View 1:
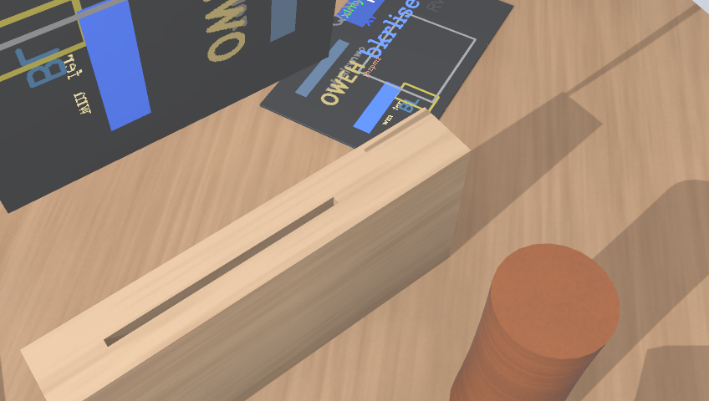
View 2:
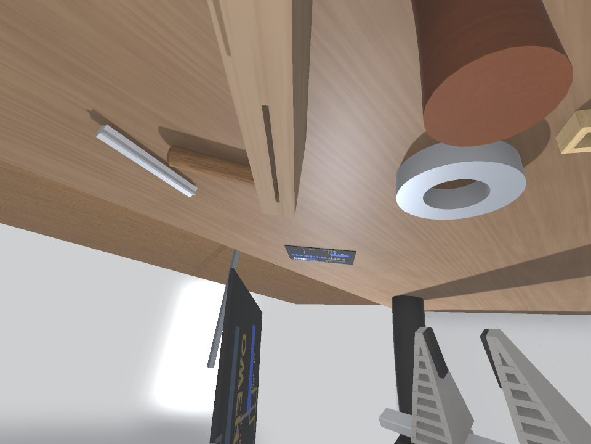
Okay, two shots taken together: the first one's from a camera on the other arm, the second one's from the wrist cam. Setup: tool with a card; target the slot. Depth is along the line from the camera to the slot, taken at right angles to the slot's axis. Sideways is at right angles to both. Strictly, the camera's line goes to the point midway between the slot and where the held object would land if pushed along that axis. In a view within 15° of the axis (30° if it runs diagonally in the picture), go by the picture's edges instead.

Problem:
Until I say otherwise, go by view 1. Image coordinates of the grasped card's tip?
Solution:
(182, 126)

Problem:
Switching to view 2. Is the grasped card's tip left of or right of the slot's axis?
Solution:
Right

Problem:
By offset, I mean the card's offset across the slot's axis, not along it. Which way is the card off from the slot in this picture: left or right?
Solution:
right

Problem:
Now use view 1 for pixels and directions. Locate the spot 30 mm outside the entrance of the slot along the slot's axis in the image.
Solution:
(201, 182)

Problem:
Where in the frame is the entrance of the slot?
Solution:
(227, 267)

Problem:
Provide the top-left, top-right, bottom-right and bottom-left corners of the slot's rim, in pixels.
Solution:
(105, 338), (331, 198), (336, 203), (110, 345)

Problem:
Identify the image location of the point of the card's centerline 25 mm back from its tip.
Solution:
(164, 6)

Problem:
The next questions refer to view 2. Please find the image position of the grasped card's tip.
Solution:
(251, 296)

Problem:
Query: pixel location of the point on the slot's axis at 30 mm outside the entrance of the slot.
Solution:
(257, 243)

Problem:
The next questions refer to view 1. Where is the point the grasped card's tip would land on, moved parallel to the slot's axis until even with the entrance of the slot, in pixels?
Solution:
(228, 272)

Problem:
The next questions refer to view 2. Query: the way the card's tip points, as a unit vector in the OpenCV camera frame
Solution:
[0.00, -0.89, 0.46]

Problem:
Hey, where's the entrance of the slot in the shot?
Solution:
(273, 166)

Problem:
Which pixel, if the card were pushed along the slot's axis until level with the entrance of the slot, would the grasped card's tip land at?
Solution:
(275, 167)

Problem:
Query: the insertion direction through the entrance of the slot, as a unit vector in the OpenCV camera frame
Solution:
[0.13, -0.90, 0.41]

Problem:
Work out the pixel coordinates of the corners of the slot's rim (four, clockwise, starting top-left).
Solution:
(261, 106), (268, 107), (279, 202), (275, 201)

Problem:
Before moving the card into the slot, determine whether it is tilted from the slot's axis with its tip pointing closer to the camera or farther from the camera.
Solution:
Farther

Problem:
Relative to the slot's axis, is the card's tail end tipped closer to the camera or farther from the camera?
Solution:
Closer

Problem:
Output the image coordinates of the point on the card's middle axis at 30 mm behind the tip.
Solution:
(241, 421)

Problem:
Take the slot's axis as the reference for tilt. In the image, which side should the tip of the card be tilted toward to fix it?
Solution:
Right
